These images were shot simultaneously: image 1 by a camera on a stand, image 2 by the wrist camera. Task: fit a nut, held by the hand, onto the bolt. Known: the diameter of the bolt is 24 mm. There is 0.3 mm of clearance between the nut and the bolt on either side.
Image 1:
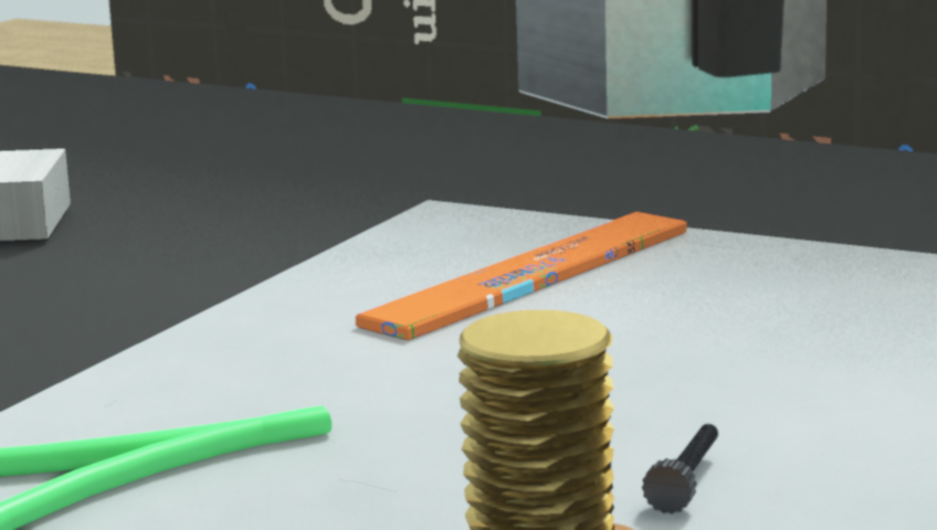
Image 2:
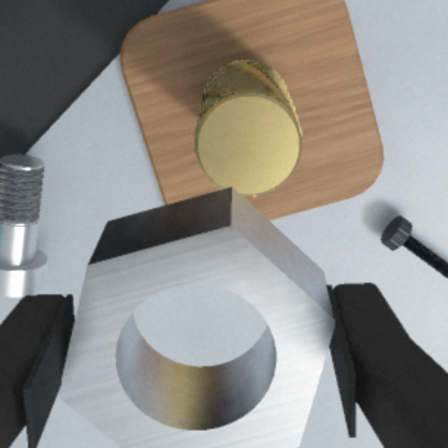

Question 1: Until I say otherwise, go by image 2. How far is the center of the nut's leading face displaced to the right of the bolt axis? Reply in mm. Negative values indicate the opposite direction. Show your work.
Leading end at [201, 303], bolt at [248, 145]
Gap along the axis ≈ 38.0 mm
Pushed straight on, it lands at [208, 230]
Its miss has a component of 38.2 px left
Scale that way ≈ 4.61 px/mm
Offset = 38.2 / 4.61 = 8.3 mm
Final answer: -8.3

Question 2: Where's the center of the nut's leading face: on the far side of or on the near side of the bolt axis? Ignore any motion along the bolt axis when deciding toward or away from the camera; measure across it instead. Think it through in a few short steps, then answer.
Image 2: leading end at [201, 303], bolt at [248, 145]
Image 1: leading end at [672, 86], bolt at [534, 331]
Let g be the gap along the axis, d the offset away from image 2's camera, and s the offset to the right in image 2
s ≈ -8.3 mm
In image 2 it looks 27.2 mm out along the axis: 0.24 g + 0.97 d + 0.09 s = 27.2
In image 1 it looks 35.0 mm out along the axis: 0.95 g + 0.08 d + 0.31 s = 35.0
Solving: g = 37.9 mm, d = 19.4 mm
Final answer: far side

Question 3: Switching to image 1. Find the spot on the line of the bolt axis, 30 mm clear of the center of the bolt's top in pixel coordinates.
[529, 139]

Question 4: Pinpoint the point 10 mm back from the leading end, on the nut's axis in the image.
[671, 17]

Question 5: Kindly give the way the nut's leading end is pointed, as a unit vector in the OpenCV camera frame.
[0.04, 0.96, 0.29]

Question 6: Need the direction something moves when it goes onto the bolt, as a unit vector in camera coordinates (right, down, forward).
[0.04, 0.96, 0.29]

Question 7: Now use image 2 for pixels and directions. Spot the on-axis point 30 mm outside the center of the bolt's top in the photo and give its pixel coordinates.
[251, 185]

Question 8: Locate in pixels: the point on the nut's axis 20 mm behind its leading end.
[196, 357]

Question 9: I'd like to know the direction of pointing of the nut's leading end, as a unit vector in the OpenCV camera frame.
[-0.03, -0.23, 0.97]

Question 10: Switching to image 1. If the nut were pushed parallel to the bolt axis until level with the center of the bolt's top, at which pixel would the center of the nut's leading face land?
[673, 334]
